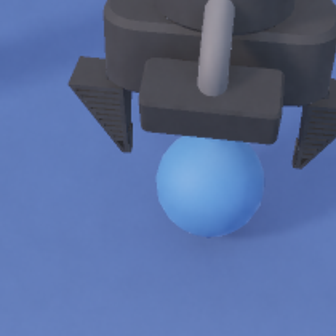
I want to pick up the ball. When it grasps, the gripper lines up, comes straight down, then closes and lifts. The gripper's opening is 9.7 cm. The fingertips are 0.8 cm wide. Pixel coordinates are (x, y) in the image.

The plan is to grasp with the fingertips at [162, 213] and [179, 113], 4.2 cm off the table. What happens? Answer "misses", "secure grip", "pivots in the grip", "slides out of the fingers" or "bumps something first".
slides out of the fingers
